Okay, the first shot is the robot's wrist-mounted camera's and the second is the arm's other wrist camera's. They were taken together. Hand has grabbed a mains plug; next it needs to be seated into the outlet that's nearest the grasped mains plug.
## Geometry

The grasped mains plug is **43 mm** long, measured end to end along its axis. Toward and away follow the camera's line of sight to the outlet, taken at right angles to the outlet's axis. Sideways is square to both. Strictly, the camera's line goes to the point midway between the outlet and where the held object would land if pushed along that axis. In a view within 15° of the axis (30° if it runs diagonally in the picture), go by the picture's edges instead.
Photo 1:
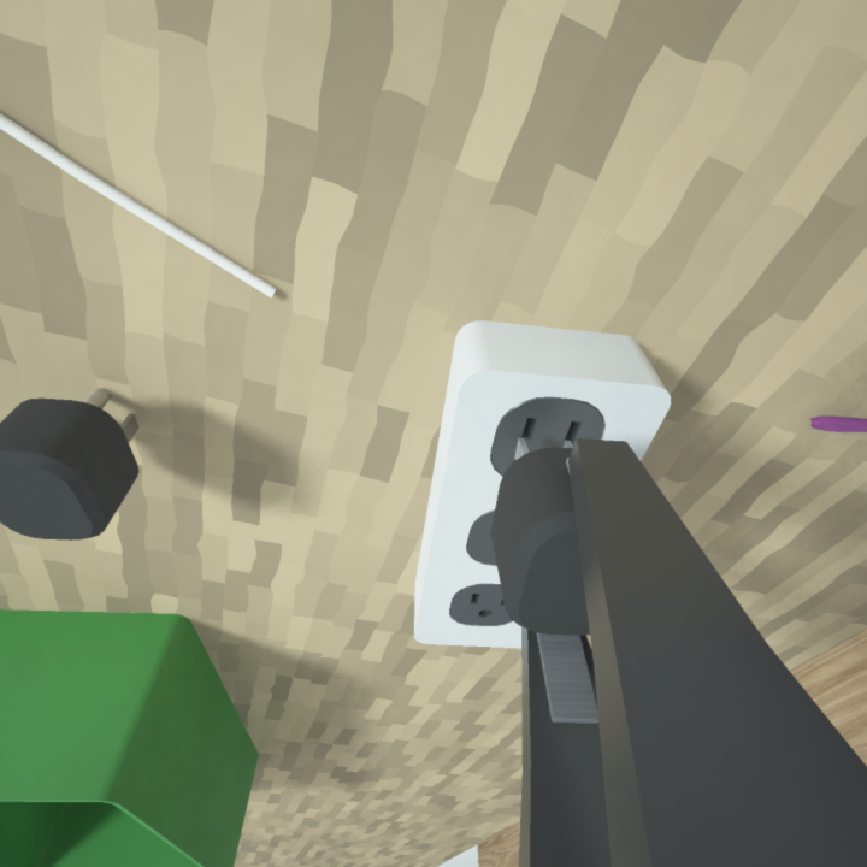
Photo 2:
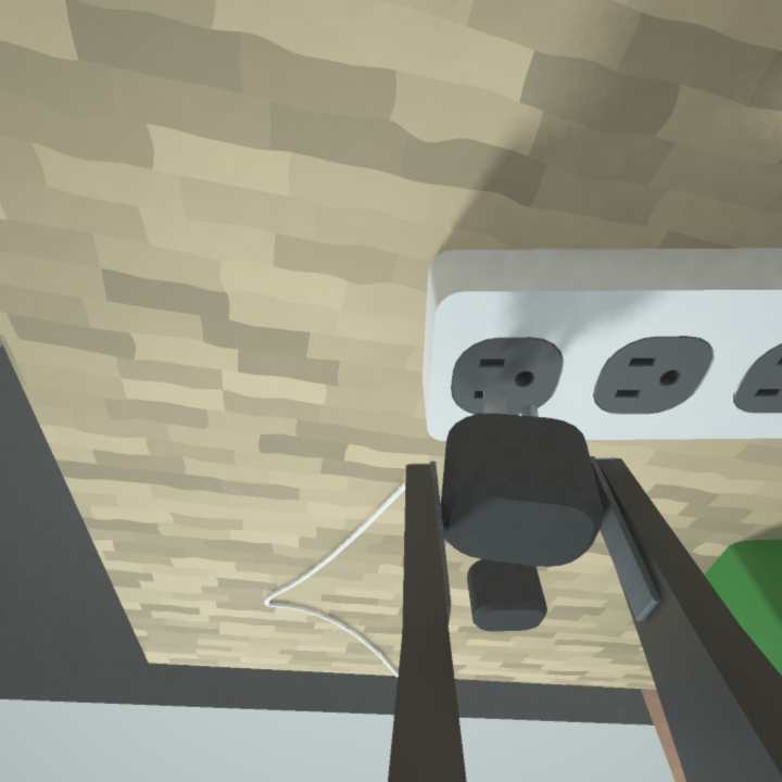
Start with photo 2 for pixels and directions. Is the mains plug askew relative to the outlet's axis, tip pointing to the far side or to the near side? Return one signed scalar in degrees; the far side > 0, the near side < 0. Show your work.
Tip at [509, 407]
30 mm back along its center line: [514, 487]
If it were straight, that would be at [534, 489]
The difference has a component of 5.1 px to the near side
At about 2.37 px/mm, that's 5.1 / 2.37 = 2.2 mm
Its back end leans asin(2.2 / 30) = 4° that way, so its tip points to the far side
Answer: 4

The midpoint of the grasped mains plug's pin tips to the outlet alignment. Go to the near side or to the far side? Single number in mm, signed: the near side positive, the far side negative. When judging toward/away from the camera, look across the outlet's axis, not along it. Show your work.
Photo 2: tip at [509, 407], outlet at [506, 379]
Photo 1: tip at [538, 463], outlet at [546, 444]
Let g be the gap along the axis, d the offset away from photo 2's camera, and s the offset to the right in photo 2
s ≈ -1.6 mm
In photo 2 it looks 8.5 mm out along the axis: 0.67 g + 0.74 d + 0.01 s = 8.5
In photo 1 it looks -3.5 mm across the axis (right is positive): -1.0 d - 0.07 s = -3.5
Solving: g = 8.7 mm, d = 3.6 mm
Answer: 3.6
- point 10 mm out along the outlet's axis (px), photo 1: [552, 468]
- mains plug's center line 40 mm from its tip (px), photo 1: [580, 574]
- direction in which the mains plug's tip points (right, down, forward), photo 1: [-0.04, -0.53, 0.85]
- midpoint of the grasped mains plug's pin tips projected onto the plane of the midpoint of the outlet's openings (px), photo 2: [503, 388]
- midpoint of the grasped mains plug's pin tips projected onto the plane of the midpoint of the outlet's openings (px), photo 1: [533, 442]

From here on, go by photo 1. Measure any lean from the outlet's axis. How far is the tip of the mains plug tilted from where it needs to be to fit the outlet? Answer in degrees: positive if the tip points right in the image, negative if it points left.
-5°

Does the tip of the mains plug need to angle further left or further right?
Further right
